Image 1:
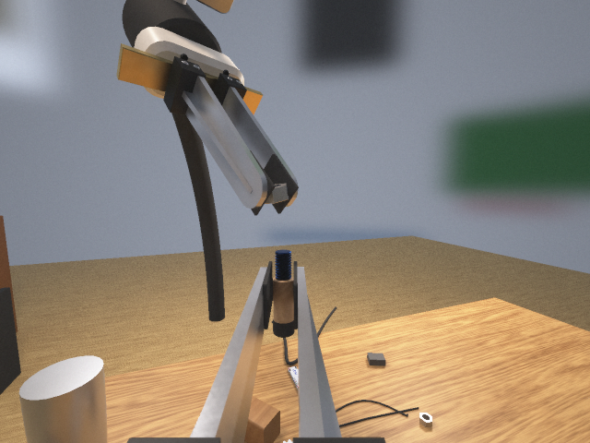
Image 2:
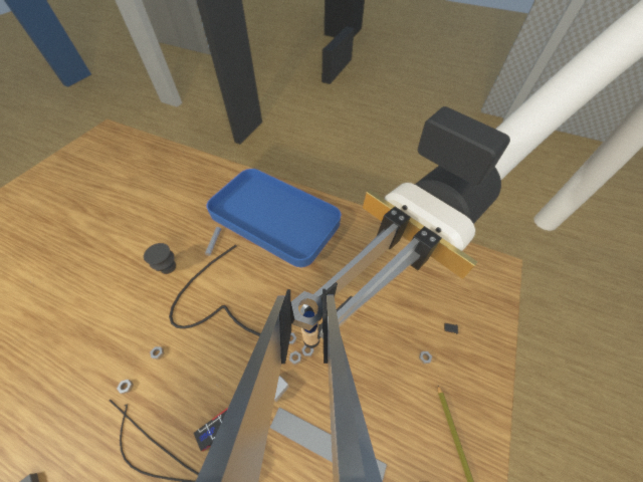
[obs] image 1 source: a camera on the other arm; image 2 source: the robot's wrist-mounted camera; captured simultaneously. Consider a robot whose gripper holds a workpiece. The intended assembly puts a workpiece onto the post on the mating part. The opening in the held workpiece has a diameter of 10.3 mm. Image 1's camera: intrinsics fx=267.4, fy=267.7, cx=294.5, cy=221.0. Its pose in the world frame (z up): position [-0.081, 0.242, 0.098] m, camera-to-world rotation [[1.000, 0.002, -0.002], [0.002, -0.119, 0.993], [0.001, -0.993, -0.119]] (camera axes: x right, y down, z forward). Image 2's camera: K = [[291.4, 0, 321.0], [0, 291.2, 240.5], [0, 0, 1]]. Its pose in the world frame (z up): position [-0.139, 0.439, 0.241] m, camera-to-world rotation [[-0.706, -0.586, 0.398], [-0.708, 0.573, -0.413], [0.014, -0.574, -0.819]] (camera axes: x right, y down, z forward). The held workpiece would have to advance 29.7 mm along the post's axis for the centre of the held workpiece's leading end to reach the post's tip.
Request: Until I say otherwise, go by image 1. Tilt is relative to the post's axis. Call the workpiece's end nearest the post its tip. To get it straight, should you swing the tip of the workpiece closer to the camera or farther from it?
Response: closer
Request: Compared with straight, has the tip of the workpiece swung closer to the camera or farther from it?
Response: farther
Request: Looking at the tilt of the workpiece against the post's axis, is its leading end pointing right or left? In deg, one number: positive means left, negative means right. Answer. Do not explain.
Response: -10
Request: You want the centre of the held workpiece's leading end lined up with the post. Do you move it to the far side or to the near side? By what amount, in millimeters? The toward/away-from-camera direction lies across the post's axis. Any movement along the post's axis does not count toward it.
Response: Near side, 6.5 mm
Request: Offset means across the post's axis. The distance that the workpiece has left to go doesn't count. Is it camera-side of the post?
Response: No.
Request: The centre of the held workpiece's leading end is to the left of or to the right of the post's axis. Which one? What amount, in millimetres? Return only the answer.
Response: Left, 4.4 mm
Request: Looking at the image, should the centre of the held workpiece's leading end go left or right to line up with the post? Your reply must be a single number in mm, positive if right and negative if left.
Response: 4.4
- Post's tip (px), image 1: (283, 251)
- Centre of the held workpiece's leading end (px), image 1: (275, 200)
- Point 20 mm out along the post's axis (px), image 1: (282, 217)
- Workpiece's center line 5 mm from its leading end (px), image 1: (273, 192)
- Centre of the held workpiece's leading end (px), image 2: (305, 313)
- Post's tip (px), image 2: (309, 318)
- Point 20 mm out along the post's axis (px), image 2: (308, 306)
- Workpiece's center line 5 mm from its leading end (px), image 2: (306, 310)
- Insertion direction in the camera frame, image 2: [0.00, 0.56, 0.83]
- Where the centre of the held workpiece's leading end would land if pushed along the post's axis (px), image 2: (307, 330)
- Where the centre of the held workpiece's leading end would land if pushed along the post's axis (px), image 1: (275, 249)
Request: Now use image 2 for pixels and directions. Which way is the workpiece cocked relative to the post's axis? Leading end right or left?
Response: Left
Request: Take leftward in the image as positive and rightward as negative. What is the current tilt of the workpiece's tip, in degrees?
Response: 14°
